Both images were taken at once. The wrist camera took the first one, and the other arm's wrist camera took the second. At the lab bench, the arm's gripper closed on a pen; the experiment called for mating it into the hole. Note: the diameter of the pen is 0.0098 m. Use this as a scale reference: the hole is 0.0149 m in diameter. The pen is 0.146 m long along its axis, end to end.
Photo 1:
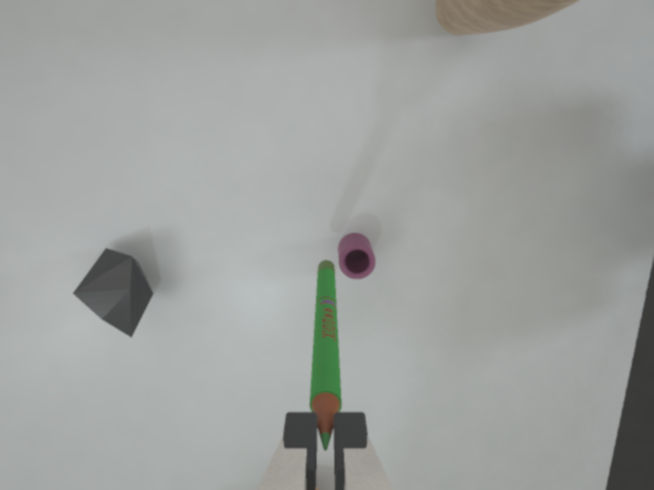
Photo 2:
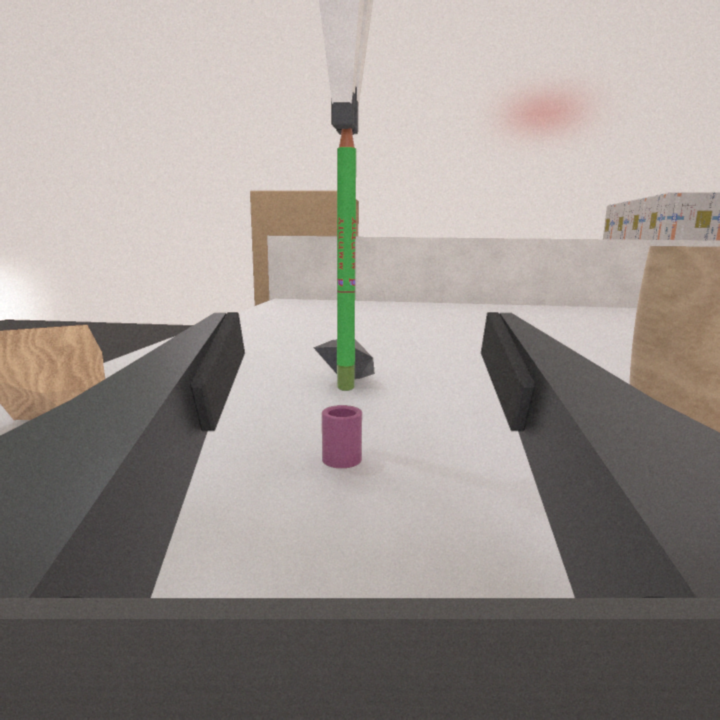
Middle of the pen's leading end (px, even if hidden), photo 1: (326, 267)
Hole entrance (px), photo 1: (357, 262)
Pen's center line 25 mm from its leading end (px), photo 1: (326, 283)
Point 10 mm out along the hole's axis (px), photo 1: (358, 267)
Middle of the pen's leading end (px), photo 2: (345, 389)
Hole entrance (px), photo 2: (342, 411)
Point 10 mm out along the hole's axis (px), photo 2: (342, 393)
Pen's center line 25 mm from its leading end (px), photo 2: (346, 346)
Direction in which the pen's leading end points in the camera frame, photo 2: [-0.01, 0.97, 0.23]
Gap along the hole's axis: 6.9 mm
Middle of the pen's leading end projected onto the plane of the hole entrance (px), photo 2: (345, 400)
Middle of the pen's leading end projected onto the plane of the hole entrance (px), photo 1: (326, 263)

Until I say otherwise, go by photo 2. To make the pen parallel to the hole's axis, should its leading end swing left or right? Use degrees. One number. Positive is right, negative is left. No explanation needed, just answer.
0
